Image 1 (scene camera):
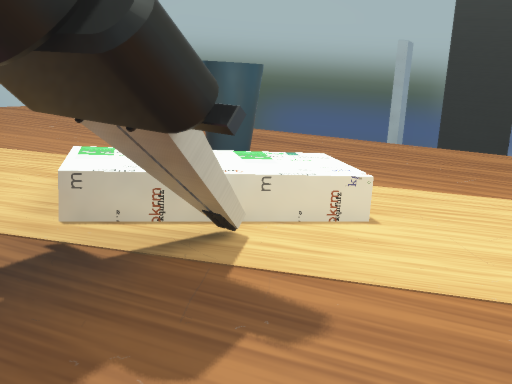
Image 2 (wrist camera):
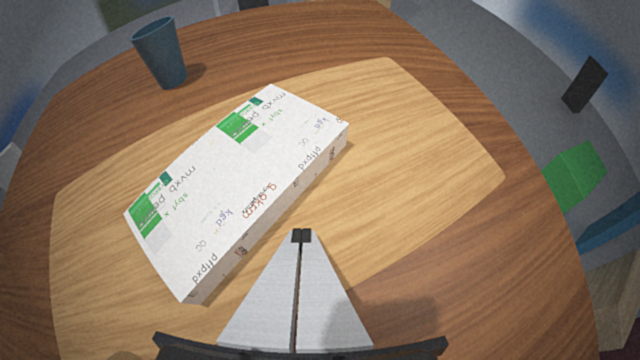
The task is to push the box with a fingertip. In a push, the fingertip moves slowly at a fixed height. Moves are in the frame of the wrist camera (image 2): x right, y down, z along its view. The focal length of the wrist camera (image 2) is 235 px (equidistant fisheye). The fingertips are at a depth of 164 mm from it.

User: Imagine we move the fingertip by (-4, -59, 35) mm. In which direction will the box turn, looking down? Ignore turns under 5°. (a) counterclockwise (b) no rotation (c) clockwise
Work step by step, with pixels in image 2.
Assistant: The push goes from (302, 235) to (300, 156).
In image 2, it goes mostly up.
The center of mass is at (234, 177). Projected to the push's height, it's at (236, 181).
The push's line passes right of the center of mass.
Pushing up, right of the center of mass, turns it counterclockwise.
Answer: a
